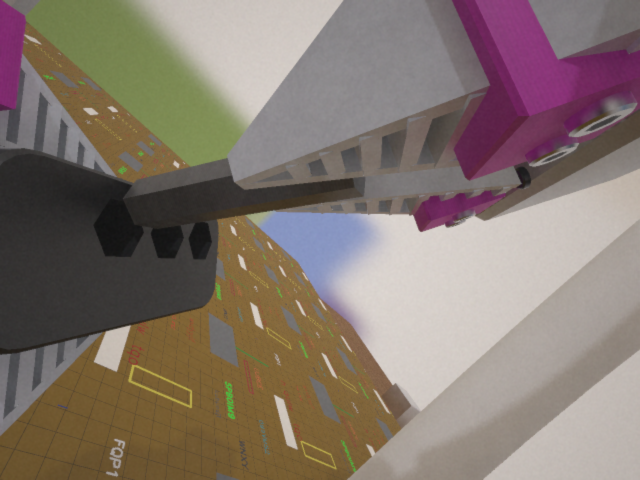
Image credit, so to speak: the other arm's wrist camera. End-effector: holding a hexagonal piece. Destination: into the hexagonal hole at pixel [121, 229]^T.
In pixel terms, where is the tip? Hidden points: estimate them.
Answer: (147, 205)

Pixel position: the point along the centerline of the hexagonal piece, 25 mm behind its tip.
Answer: (233, 188)

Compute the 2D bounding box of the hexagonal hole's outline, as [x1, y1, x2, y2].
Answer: [94, 199, 143, 257]

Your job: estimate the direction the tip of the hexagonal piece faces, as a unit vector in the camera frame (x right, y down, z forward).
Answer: [-0.93, 0.10, 0.36]

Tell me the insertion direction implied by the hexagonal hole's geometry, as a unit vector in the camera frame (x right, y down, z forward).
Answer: [-0.98, -0.03, 0.17]

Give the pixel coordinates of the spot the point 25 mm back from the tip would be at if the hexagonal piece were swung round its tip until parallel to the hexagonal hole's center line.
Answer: (245, 206)

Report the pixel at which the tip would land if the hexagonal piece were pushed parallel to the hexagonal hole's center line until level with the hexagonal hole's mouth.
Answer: (140, 204)

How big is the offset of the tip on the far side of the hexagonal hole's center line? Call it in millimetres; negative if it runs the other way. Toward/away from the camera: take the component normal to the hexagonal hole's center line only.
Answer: 5.9

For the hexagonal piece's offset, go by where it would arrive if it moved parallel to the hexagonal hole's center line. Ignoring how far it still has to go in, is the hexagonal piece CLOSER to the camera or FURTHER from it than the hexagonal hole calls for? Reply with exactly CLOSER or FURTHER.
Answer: FURTHER

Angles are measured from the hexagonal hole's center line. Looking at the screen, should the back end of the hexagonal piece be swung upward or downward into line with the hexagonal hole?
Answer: downward

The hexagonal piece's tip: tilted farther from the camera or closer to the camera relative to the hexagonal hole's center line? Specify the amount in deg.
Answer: farther, 11.0°

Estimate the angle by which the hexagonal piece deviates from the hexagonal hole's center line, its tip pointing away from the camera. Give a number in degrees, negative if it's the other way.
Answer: 11.0

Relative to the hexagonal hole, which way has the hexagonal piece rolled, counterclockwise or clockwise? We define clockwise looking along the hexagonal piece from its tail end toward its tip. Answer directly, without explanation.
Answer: clockwise

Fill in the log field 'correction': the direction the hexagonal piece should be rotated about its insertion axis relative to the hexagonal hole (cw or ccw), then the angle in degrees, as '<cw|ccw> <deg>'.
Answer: ccw 2.8
